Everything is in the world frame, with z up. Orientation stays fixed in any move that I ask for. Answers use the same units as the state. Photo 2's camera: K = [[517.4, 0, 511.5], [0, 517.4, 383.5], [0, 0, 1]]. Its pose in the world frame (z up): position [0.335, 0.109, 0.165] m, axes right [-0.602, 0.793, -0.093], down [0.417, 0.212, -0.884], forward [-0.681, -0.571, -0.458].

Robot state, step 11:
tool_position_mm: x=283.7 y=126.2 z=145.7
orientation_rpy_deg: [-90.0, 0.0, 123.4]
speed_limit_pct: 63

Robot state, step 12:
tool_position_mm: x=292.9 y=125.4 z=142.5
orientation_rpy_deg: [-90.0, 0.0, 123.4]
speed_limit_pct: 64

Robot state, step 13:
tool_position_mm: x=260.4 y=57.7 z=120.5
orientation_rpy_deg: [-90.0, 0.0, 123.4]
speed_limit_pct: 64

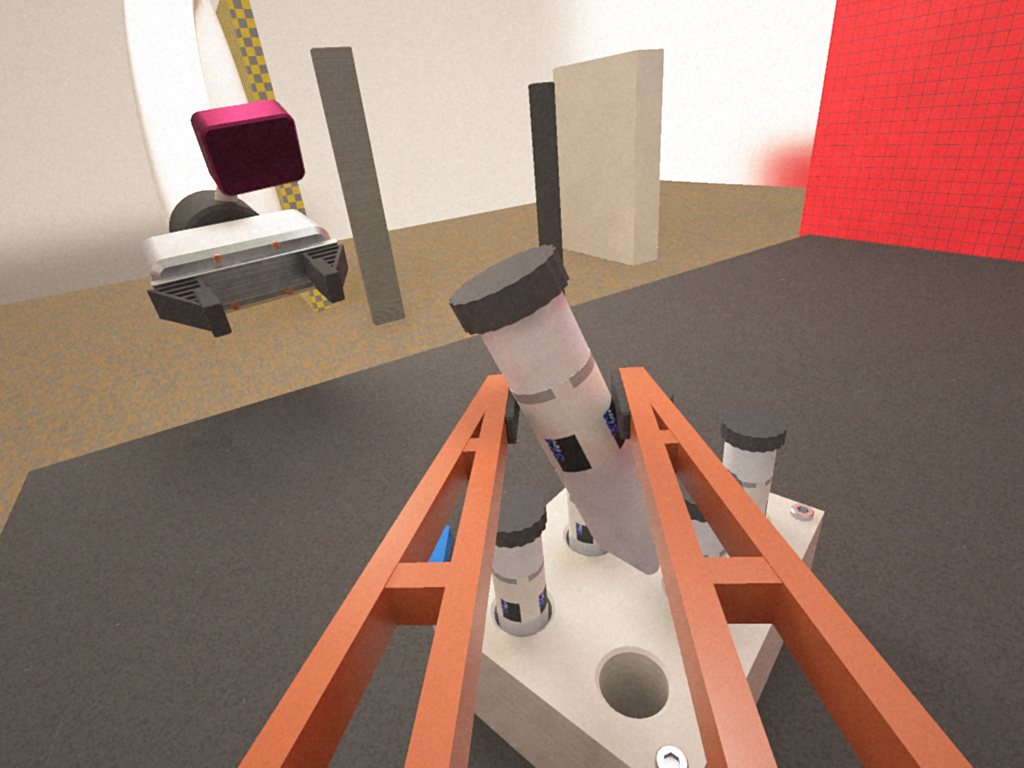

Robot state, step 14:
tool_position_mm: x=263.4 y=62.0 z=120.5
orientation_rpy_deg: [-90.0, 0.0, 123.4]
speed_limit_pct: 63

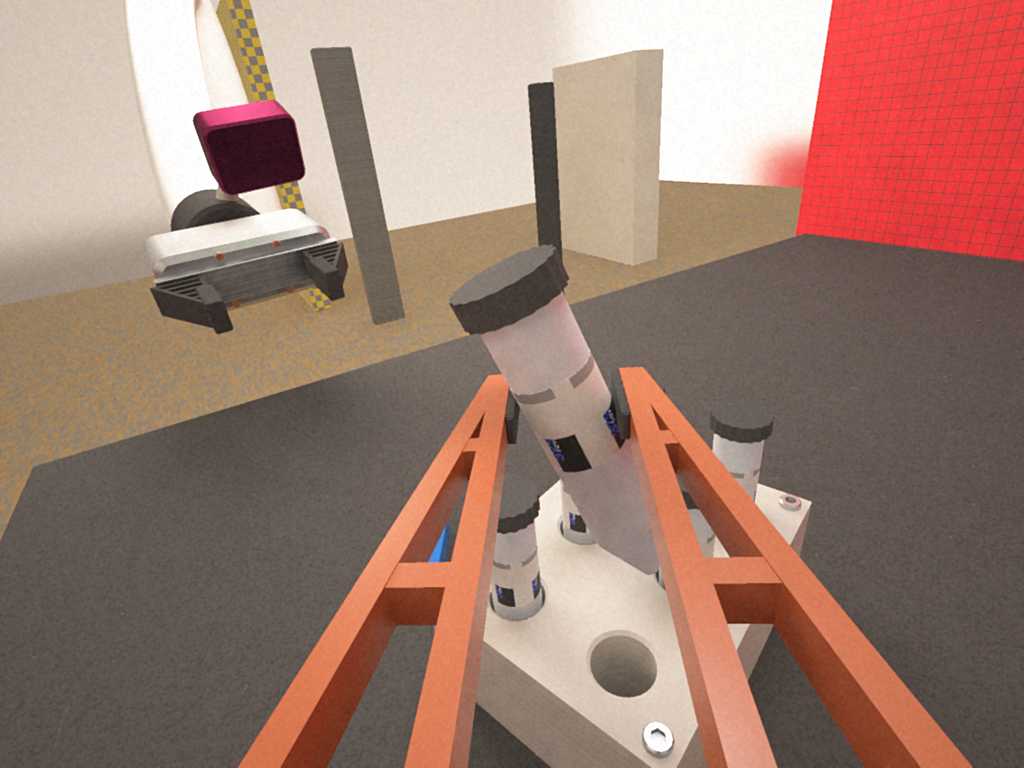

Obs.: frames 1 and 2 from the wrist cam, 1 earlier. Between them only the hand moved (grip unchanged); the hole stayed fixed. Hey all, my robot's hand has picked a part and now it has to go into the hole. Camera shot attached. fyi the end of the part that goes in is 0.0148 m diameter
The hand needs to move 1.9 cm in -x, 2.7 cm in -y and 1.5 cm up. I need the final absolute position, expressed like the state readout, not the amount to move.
x=244.4 y=35.0 z=135.5
